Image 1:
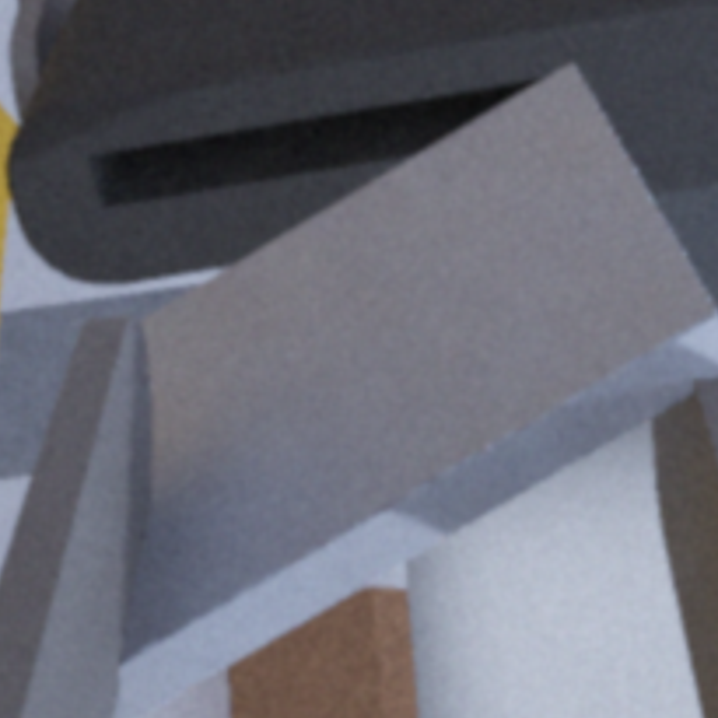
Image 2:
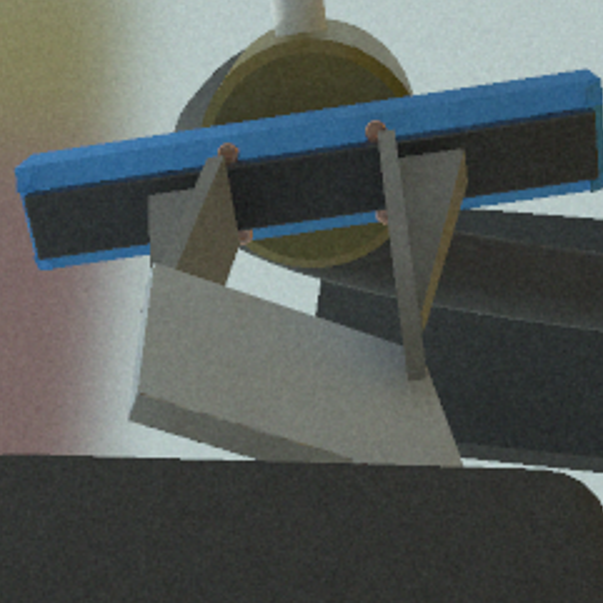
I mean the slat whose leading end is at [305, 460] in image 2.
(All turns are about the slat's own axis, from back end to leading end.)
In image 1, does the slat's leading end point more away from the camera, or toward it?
Away

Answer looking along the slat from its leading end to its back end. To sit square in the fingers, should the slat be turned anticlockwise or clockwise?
Anticlockwise

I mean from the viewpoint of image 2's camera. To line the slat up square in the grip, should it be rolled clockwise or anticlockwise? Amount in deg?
Anticlockwise, 30°

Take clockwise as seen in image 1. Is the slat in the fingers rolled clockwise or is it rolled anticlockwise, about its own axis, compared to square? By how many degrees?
Anticlockwise, 30°

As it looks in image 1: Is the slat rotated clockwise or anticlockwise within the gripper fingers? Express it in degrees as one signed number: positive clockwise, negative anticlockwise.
-30
